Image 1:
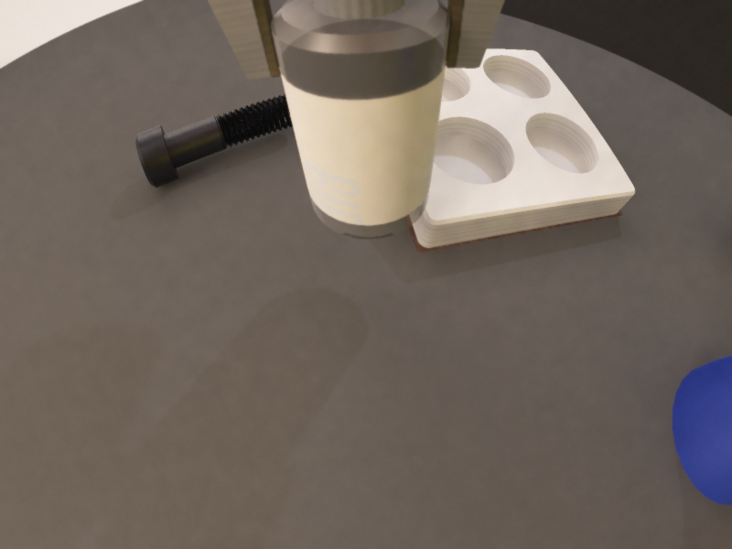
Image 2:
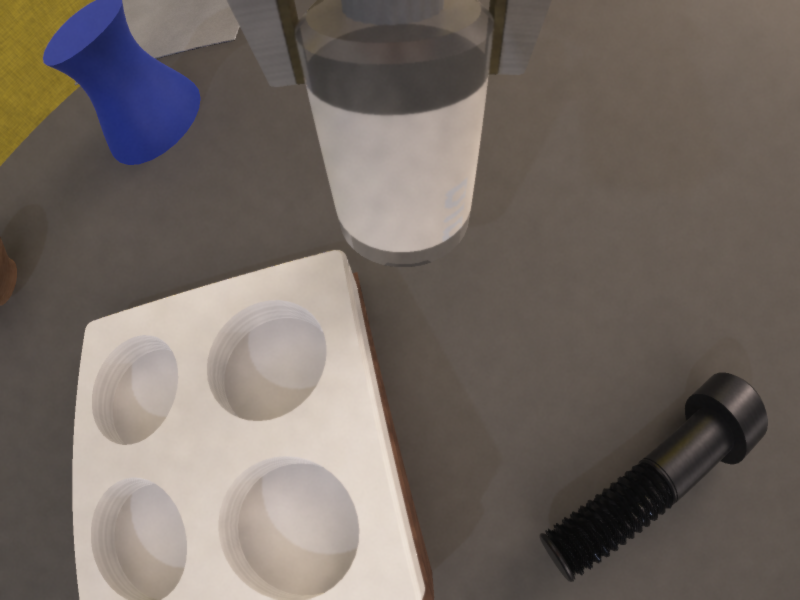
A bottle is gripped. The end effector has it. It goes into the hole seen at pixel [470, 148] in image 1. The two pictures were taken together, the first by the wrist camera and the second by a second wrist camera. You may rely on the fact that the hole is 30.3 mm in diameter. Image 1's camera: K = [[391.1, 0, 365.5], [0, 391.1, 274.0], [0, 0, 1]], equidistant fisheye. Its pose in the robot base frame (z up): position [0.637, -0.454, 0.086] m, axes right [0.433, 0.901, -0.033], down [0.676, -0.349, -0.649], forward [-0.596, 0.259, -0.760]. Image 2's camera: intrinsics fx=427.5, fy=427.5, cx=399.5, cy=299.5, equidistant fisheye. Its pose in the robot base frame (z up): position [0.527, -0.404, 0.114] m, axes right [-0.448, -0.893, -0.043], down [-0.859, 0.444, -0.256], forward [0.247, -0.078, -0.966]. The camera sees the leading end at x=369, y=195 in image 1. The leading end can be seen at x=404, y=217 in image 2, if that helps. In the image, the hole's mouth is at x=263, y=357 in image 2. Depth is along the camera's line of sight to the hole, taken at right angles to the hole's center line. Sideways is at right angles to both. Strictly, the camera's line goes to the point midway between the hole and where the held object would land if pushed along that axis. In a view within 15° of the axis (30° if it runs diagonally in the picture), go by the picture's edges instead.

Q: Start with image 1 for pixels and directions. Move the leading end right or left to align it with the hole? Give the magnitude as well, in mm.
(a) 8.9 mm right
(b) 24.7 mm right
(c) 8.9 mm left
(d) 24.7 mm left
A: b
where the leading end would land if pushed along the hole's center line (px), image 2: x=408, y=246
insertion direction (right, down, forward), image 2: [0.11, 0.50, 0.86]
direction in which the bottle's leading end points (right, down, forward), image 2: [0.04, 0.46, 0.89]
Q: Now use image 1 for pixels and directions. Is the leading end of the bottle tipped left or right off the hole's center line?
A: right
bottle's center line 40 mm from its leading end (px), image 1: x=362, y=55
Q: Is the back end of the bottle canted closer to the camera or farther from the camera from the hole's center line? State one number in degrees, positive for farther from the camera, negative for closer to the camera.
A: +1.7
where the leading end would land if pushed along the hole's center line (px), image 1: x=368, y=218
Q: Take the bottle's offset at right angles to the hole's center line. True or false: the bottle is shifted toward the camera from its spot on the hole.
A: True
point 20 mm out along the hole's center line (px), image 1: x=486, y=102
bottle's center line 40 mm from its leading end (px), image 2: x=396, y=65
